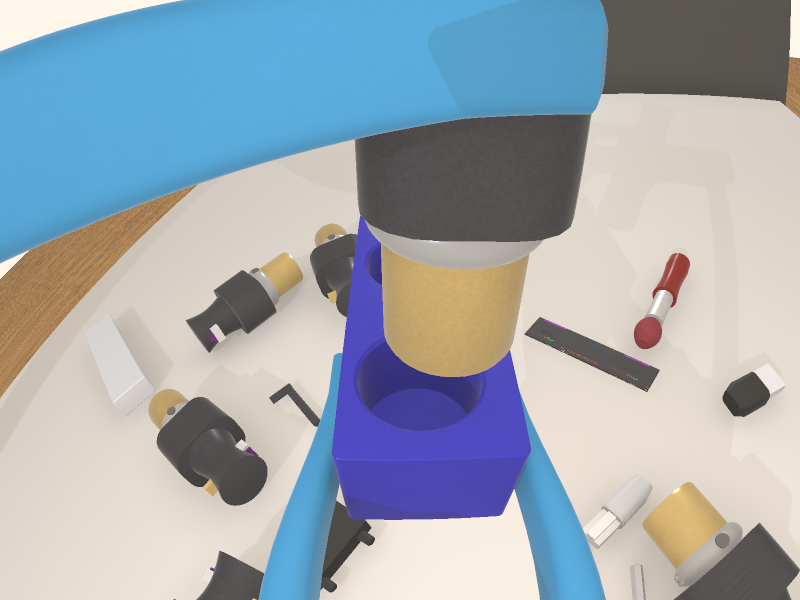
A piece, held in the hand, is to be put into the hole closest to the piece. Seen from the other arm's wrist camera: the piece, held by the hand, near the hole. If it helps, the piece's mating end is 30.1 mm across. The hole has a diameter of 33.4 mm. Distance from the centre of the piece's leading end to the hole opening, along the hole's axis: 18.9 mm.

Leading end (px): (448, 332)
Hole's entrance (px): (420, 375)
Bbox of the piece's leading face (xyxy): [387, 296, 509, 376]
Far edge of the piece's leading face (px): (449, 296)
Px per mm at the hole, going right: 3.8
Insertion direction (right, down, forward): [0.01, 0.76, 0.65]
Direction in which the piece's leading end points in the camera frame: [0.01, 0.80, 0.60]
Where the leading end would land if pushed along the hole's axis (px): (443, 383)
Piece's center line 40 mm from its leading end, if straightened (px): (461, 173)
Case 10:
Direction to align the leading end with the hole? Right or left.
Left
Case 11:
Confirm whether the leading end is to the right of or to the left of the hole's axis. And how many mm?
Right, 6.3 mm
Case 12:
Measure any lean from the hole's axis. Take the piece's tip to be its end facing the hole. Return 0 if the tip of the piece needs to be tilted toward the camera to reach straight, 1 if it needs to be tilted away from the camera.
1
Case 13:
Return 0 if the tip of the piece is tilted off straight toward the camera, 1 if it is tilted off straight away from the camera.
0
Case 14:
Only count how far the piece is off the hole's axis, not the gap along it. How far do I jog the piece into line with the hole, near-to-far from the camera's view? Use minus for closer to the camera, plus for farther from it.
+2.1 mm
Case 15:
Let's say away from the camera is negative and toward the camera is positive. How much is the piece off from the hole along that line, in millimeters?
+2.1 mm
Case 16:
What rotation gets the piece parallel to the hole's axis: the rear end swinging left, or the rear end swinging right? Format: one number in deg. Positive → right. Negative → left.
0
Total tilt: 4°
